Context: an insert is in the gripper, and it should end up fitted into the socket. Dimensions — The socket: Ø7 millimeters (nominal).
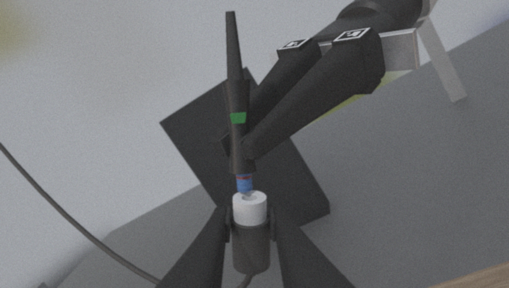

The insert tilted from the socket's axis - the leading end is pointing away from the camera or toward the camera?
Toward
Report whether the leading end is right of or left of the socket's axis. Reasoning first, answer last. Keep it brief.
Leading end at [244, 190], socket at [249, 197]
Gap along the axis ≈ 1.6 mm
Pushed straight in, it lands at [245, 193]
Its miss has a component of 4.3 px left
Scale that way ≈ 2.21 px/mm
Offset = 4.3 / 2.21 = 1.9 mm
Answer: Left
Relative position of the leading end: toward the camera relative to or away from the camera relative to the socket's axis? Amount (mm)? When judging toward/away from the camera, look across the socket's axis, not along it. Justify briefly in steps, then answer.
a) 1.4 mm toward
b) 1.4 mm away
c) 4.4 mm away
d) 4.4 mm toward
Leading end at [244, 190], socket at [249, 197]
Gap along the axis ≈ 1.6 mm
Pushed straight in, it lands at [245, 193]
Its miss has a component of 4.1 px away from the camera
Scale that way ≈ 0.94 px/mm
Offset = 4.1 / 0.94 = 4.4 mm
Answer: c
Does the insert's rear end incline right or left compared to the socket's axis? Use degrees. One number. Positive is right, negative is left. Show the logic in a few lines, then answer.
Leading end at [244, 190]
50 mm back along its center line: [235, 79]
If it were straight, that would be at [241, 79]
The difference has a component of 5.5 px left
At about 2.36 px/mm, that's 5.5 / 2.36 = 2.3 mm
Its rear end leans asin(2.3 / 50) = 3° that way, so its leading end points right
Answer: -3
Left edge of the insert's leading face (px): [237, 190]
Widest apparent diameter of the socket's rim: 16 px
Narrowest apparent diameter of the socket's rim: 7 px
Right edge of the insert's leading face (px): [252, 189]
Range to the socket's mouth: 15.7 cm
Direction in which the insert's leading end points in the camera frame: [0.08, 0.98, 0.17]
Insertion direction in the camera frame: [0.03, 0.96, 0.28]
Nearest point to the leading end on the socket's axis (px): [249, 193]
